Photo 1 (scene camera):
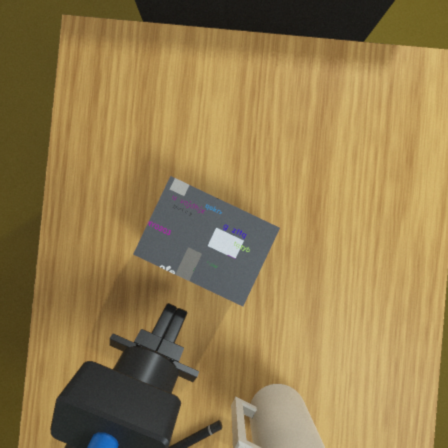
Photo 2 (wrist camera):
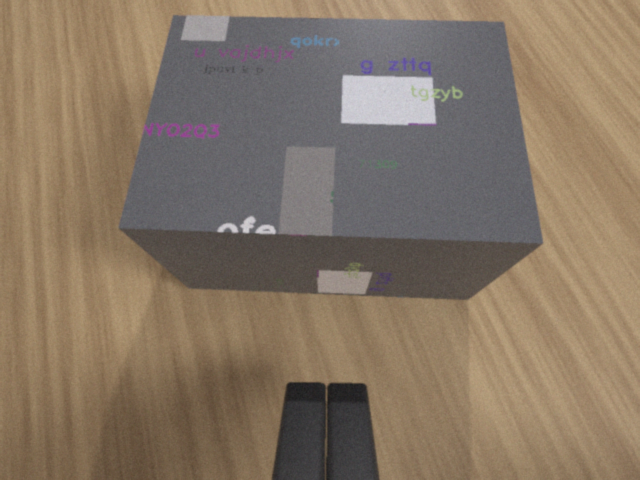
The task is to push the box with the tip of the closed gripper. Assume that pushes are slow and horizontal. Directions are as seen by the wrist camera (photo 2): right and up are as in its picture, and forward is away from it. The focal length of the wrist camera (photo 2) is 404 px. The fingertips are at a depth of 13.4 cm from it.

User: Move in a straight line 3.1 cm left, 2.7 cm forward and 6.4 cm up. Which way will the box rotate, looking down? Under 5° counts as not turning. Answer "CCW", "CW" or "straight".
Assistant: CW
